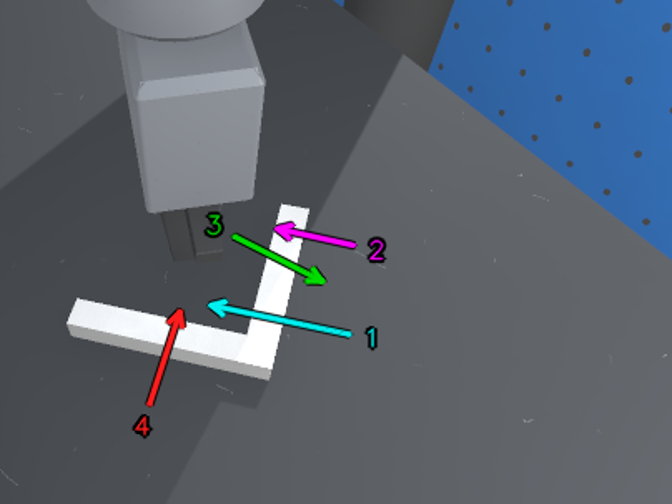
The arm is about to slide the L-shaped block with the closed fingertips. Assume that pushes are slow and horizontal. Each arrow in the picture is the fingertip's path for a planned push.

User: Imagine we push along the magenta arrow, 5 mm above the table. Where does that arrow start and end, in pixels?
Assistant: From [353, 245] to [277, 228]

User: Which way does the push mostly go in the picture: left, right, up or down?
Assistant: left

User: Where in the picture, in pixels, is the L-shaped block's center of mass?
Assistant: [221, 309]

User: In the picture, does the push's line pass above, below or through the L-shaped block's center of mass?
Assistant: Above it

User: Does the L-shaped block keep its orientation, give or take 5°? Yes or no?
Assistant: No
